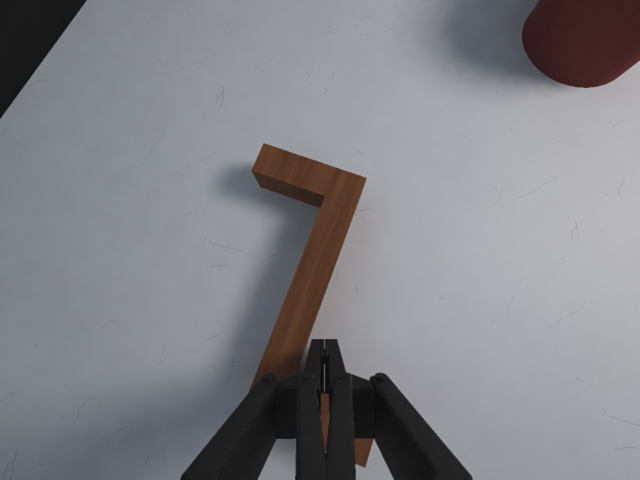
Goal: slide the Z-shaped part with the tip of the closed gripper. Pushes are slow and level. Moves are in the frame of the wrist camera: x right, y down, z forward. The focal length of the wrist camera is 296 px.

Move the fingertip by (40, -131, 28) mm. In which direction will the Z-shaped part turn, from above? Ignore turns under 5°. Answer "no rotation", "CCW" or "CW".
no rotation
